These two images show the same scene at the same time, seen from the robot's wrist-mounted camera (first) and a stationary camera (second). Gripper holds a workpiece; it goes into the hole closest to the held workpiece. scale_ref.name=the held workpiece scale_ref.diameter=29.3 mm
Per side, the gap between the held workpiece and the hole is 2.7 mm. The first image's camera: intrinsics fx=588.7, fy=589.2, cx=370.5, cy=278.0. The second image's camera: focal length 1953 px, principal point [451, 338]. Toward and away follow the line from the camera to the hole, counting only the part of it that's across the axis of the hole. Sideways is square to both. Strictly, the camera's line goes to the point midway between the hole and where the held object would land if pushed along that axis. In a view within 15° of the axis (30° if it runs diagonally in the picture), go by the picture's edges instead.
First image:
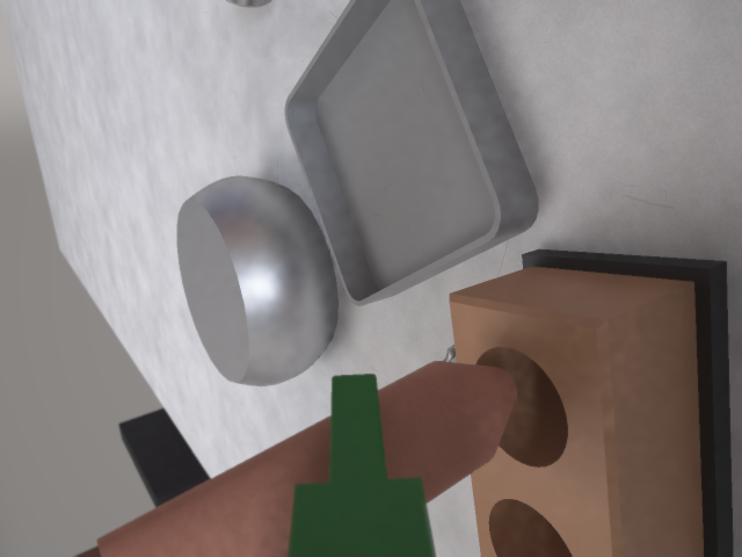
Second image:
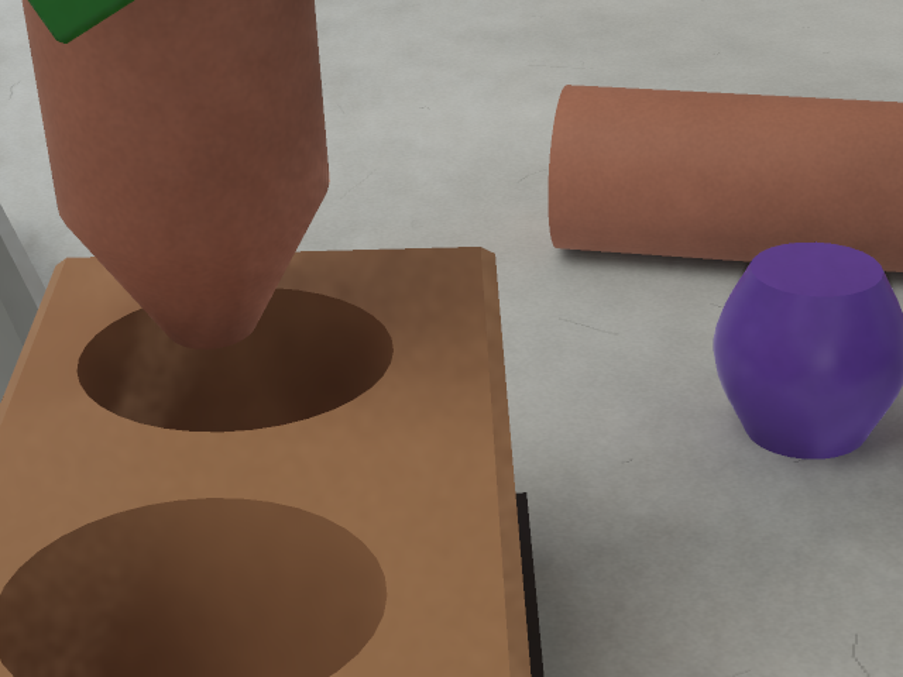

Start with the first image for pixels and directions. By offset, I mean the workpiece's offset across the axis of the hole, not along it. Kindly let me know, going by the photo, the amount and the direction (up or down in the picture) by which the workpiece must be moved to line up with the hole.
Down, 7 mm

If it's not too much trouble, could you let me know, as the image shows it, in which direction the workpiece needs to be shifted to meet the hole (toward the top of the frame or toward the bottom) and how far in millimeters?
Toward the bottom of the frame, 7 mm

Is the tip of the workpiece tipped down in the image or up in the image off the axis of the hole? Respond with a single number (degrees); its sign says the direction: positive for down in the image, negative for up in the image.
-5

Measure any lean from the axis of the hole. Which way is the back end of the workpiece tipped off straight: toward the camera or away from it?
The back end is tipped away from the camera.

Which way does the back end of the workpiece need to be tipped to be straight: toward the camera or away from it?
The back end needs to be tipped toward the camera.
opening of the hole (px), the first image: [516, 406]
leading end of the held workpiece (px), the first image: [503, 384]
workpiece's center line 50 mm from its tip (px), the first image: [356, 472]
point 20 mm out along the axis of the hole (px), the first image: [462, 433]
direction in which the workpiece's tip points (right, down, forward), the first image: [0.81, -0.33, 0.48]
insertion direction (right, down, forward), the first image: [0.82, -0.23, 0.52]
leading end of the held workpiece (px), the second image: [211, 324]
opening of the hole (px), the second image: [236, 354]
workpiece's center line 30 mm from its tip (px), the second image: [180, 82]
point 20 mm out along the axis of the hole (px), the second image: [222, 186]
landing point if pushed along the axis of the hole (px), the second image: [212, 330]
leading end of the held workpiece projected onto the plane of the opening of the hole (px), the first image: [505, 383]

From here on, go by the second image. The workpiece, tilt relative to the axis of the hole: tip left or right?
right

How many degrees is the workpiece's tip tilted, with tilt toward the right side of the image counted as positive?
2°
